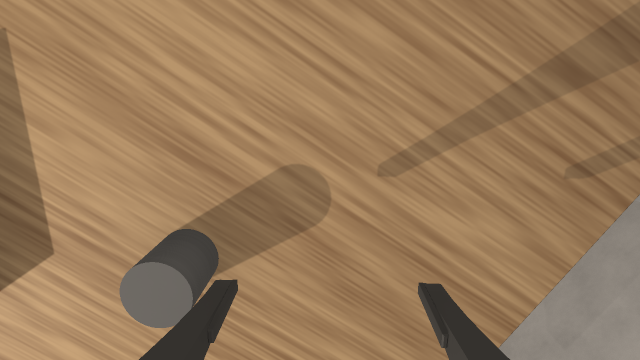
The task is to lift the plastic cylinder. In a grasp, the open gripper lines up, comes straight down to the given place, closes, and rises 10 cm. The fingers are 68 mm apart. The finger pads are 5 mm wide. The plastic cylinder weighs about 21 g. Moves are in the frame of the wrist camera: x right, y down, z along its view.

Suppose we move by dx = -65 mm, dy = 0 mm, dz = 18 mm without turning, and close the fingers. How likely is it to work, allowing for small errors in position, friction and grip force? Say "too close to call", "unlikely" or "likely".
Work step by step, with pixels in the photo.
Open fingertips: (96, 273) and (254, 275)
Their height above the table: 24 mm
Way in: clear.
The fingers overlap it by 12 mm from their tips.
Width at the pads: 28 mm
Once gripped, the pads press on it about 5° from head-on.
Weight: about 21 g
Center of mass: (174, 274), 3 mm horizontally from the middle of where it's gripped
The pads can hold that.
Answer: likely
